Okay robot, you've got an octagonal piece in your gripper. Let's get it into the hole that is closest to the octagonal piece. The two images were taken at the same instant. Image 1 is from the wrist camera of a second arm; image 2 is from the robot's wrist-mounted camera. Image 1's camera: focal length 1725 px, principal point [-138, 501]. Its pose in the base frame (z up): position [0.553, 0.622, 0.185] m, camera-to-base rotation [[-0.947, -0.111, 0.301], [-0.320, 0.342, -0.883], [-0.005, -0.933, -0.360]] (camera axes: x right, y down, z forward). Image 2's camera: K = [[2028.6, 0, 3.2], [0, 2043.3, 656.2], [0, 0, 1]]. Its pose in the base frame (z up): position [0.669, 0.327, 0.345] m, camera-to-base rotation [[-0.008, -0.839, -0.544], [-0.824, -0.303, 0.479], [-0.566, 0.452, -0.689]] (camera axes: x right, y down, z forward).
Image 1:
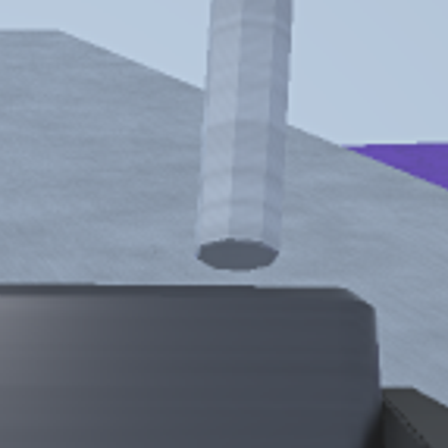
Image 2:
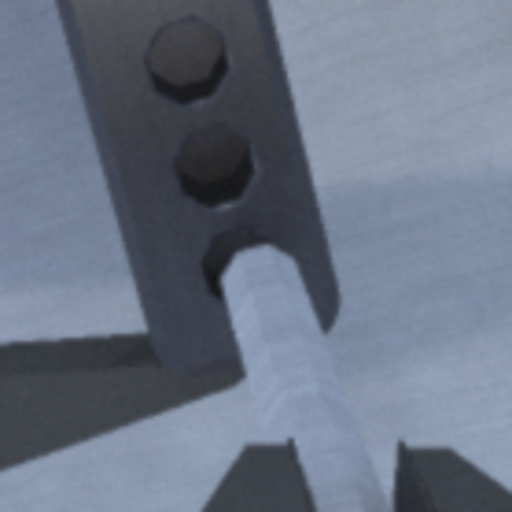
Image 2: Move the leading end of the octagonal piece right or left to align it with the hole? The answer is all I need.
Left
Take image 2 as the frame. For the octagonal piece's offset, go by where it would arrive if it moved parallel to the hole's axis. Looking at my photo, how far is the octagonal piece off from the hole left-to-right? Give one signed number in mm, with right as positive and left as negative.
+1.8 mm
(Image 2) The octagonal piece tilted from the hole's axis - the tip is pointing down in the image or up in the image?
Up
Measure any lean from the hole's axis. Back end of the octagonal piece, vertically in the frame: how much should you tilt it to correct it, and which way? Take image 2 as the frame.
5.3°, up
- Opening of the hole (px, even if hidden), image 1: [240, 320]
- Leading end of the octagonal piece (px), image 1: [236, 257]
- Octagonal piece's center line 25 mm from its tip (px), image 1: [248, 50]
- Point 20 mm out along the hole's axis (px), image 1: [232, 147]
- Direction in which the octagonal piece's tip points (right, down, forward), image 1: [-0.10, 0.97, -0.22]
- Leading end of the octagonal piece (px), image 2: [260, 282]
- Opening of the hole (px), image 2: [241, 269]
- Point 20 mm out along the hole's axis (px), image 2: [252, 308]
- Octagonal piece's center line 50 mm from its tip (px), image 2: [314, 446]
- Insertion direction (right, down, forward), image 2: [0.05, -0.40, 0.92]
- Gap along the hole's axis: 7.9 mm
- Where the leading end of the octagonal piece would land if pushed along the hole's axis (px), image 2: [256, 267]
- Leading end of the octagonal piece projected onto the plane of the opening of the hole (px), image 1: [239, 325]
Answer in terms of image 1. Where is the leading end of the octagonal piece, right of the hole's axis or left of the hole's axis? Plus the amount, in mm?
Left, 0.1 mm
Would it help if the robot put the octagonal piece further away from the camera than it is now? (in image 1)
No
